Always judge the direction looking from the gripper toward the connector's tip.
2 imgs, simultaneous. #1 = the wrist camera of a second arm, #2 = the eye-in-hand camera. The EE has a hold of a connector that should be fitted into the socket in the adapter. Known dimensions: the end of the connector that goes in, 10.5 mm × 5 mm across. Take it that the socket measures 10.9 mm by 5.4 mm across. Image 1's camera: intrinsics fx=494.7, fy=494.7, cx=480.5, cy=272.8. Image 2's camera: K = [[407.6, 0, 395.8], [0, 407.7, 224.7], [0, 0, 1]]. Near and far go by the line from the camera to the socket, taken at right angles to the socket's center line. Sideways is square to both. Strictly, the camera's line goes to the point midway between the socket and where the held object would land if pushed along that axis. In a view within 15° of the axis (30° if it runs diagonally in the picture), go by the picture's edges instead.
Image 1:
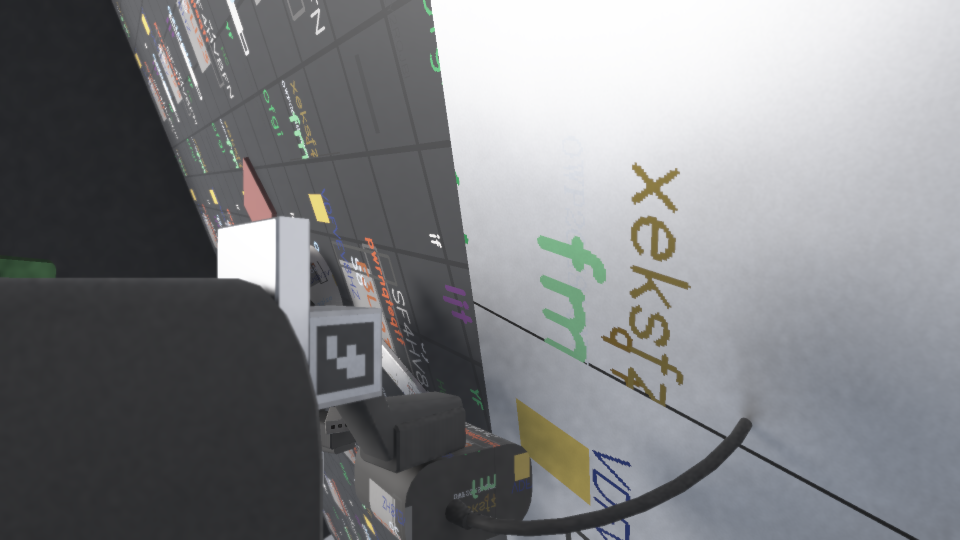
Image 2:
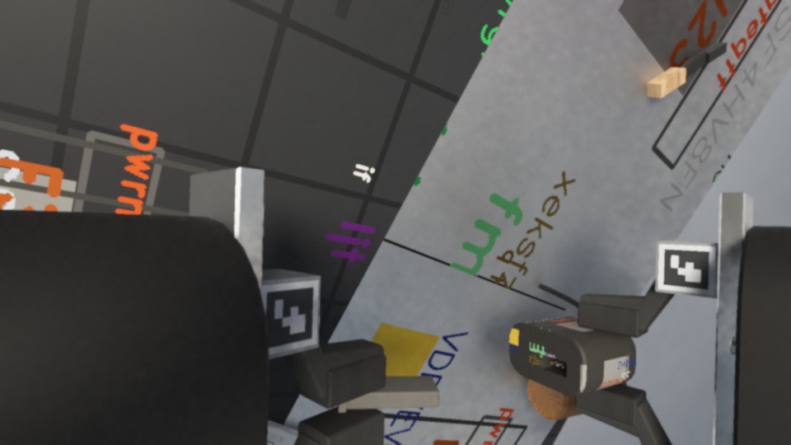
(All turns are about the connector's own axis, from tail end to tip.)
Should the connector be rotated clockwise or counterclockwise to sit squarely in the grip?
Counterclockwise

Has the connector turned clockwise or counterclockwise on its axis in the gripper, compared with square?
Clockwise
